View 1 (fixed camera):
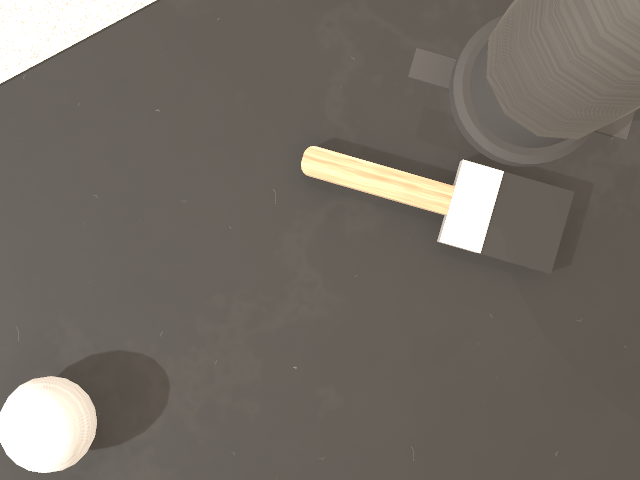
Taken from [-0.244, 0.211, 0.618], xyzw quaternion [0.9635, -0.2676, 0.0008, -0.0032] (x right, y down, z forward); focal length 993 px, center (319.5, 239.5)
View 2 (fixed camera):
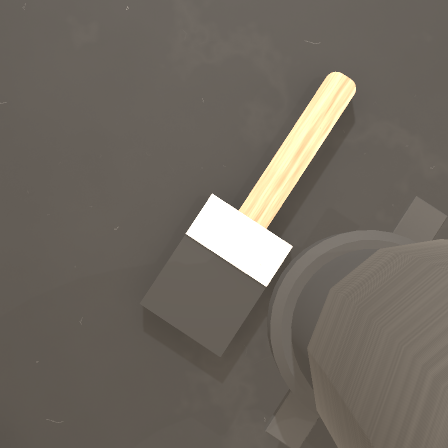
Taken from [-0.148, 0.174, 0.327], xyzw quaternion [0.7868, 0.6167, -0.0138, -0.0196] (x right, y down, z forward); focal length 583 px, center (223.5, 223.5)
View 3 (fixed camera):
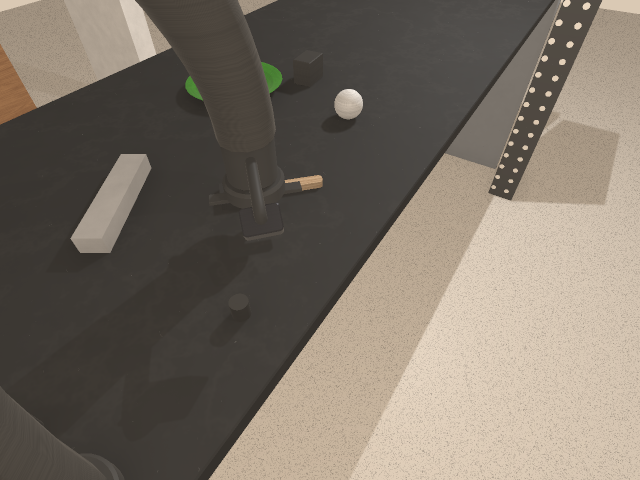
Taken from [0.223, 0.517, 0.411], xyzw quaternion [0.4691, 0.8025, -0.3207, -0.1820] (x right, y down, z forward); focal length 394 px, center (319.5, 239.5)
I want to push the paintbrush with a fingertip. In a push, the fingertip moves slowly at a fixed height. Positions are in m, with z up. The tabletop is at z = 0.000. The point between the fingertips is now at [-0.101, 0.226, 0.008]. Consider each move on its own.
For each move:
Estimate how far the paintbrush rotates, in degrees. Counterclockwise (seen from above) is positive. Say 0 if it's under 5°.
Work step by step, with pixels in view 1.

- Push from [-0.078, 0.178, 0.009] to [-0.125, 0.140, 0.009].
Center of mass: [458, 203]
Path: [579, 153] to [544, 246]
Looking along the push, its line passes 0.058 m left of the center of mass.
Pushing on the left turns it clockwise.
Answer: -22

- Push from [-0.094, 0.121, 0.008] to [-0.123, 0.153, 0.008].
Center of mass: [458, 203]
Path: [603, 245] to [535, 225]
The line of the push goes through the center of mass.
That leaves almost no lever to turn it.
Answer: 0

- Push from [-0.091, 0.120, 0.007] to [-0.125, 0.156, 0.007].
Center of mass: [458, 203]
Path: [608, 245] to [529, 222]
Looking along the push, its line passes 0.001 m right of the center of mass.
That leaves almost no lever to turn it.
Answer: 0

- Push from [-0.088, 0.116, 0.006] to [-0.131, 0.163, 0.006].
Center of mass: [458, 203]
Path: [615, 247] to [516, 218]
Looking along the push, its line passes 0.001 m right of the center of mass.
That leaves almost no lever to turn it.
Answer: 0

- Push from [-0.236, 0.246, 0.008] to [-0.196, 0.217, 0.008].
Center of mass: [458, 203]
Path: [300, 190] to [380, 197]
The line of the push goes through the center of mass.
That leaves almost no lever to turn it.
Answer: 0
